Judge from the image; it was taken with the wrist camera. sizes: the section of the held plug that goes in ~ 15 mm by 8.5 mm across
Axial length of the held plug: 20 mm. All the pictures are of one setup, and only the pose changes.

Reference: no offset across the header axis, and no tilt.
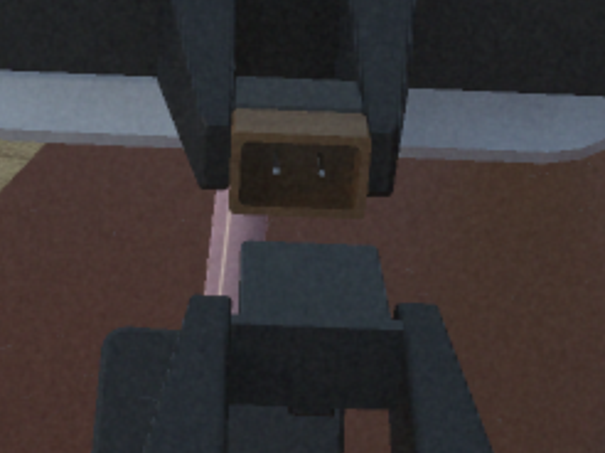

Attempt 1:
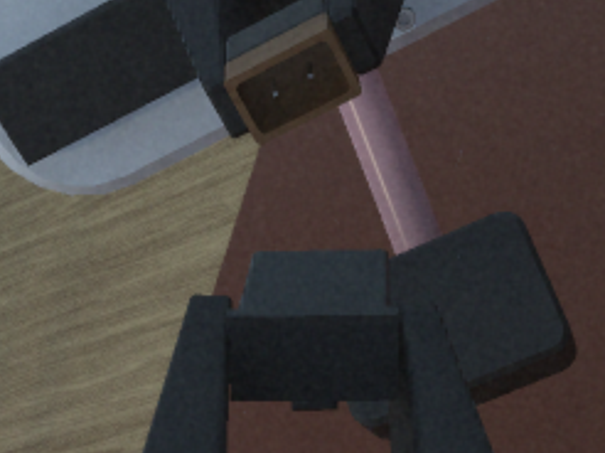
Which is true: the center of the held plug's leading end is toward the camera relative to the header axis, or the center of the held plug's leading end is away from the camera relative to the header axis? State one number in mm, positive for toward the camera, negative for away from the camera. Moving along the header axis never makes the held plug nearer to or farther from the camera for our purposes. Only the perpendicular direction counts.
-2.7

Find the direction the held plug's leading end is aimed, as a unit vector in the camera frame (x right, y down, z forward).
[0.08, -0.36, 0.93]

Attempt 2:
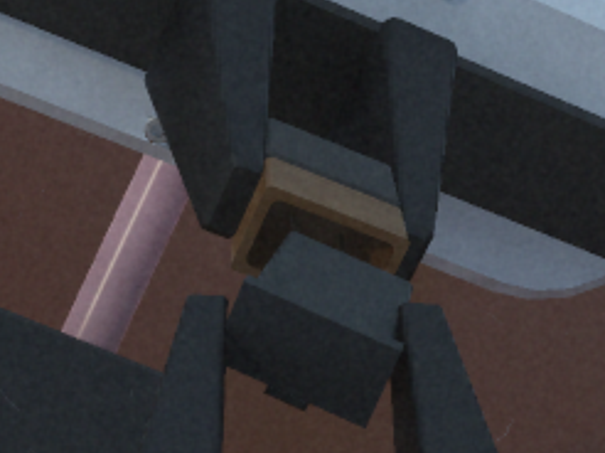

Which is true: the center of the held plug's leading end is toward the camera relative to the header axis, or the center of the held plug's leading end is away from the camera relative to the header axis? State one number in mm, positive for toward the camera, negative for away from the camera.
-0.8

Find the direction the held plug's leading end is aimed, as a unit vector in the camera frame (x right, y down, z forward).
[0.21, -0.33, 0.92]

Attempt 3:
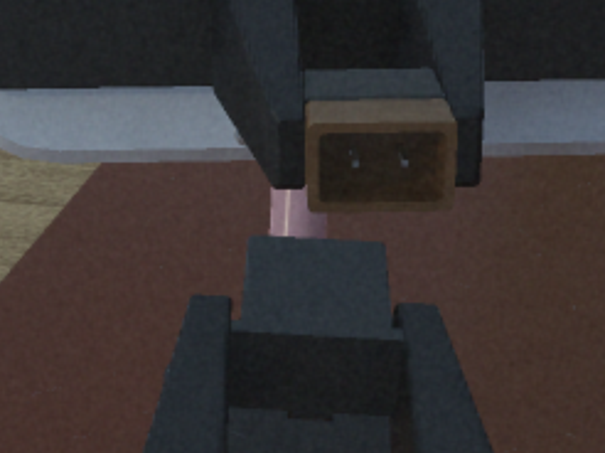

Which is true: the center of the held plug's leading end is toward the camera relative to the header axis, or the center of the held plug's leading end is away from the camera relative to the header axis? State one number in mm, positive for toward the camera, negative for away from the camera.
-3.2

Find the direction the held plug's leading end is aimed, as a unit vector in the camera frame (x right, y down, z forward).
[0.03, -0.52, 0.85]

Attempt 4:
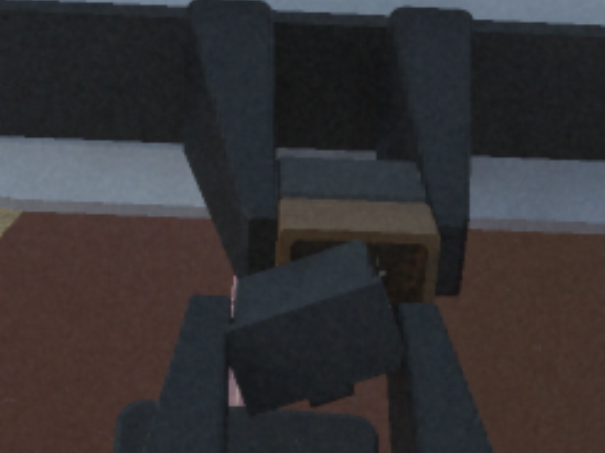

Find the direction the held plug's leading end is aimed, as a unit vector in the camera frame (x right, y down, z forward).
[0.01, -0.28, 0.96]

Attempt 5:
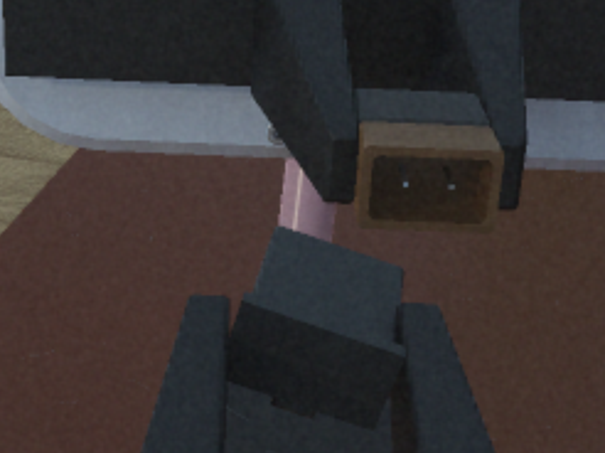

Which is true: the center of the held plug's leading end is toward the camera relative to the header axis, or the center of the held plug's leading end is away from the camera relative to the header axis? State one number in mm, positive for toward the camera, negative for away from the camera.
+4.1

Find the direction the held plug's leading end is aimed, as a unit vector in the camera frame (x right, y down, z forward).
[0.14, -0.45, 0.88]
